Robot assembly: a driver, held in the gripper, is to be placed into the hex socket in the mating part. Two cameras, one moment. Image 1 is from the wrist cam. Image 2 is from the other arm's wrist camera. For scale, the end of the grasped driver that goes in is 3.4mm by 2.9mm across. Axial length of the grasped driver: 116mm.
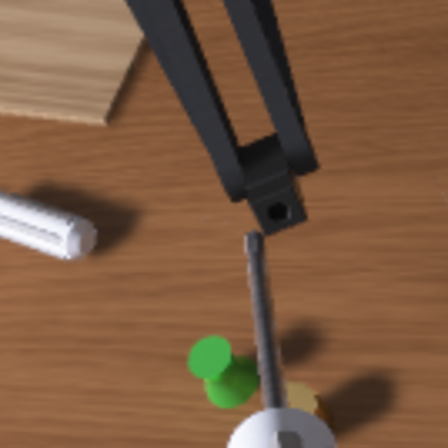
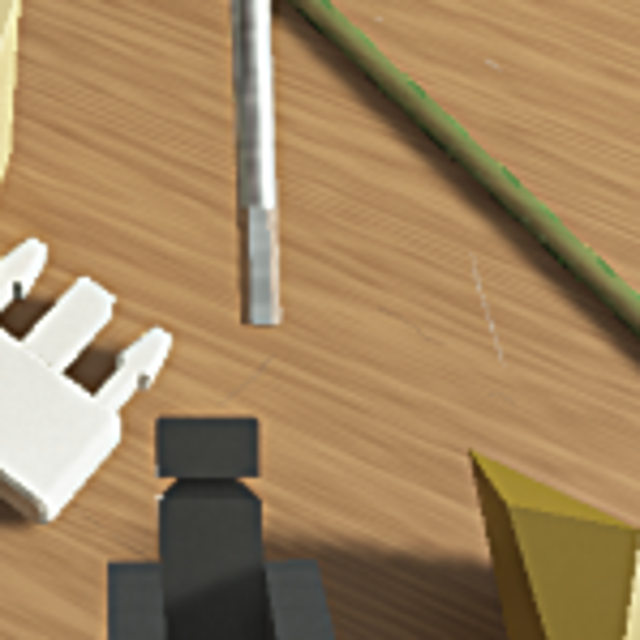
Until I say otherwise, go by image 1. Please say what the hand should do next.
Swing the driver's rear end 7.3 deg further from the camera, pivoting on its tip. Move the driver 5.0 mm to the right. Then guide it straight in.
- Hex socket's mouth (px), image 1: (279, 212)
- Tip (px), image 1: (254, 237)
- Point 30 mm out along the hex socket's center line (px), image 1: (298, 305)
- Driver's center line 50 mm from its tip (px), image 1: (272, 378)
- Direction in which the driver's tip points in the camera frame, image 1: [0.00, -0.39, 0.92]
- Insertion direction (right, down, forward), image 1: [-0.04, -0.49, 0.87]
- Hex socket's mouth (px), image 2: (205, 416)
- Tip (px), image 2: (260, 325)
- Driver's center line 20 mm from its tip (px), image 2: (252, 90)
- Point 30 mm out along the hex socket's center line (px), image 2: (195, 71)
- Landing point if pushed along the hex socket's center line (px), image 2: (263, 415)
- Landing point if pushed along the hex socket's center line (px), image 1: (250, 216)
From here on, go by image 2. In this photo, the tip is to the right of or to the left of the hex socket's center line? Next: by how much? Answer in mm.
Right, 4.9 mm
